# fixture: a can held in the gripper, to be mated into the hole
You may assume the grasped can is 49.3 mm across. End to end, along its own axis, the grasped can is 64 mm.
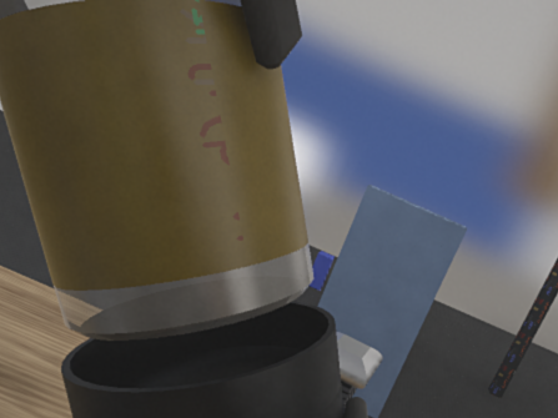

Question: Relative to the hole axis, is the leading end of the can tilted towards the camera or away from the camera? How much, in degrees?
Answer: Towards, 1 degree
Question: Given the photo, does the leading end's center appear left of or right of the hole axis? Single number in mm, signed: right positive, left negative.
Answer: -0.5
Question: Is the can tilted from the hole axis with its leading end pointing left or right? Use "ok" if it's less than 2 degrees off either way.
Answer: Right
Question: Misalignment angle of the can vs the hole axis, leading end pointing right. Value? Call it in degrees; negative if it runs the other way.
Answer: 2
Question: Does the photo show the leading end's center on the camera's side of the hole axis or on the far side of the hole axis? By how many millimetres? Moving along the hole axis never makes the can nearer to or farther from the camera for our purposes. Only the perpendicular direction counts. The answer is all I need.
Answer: Far side, 1.6 mm
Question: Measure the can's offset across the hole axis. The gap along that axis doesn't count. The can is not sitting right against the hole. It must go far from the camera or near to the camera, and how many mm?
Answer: Near to the camera, by 1.6 mm.
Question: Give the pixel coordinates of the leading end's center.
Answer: (198, 302)
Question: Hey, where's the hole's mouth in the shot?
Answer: (207, 335)
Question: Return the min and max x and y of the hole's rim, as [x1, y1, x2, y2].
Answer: [70, 301, 328, 388]
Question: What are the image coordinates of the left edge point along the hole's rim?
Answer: (71, 358)
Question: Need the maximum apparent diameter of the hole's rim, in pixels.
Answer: 261 px
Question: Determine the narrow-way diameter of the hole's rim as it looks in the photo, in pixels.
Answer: 75 px
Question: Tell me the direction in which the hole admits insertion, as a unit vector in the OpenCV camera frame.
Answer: [0.07, 0.96, 0.27]
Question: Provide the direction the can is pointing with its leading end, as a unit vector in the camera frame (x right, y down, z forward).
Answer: [0.12, 0.96, 0.26]
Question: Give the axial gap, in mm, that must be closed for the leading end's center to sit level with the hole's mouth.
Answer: 6.9 mm
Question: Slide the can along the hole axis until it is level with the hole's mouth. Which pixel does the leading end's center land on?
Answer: (204, 333)
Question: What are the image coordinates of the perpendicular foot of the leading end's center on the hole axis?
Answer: (201, 304)
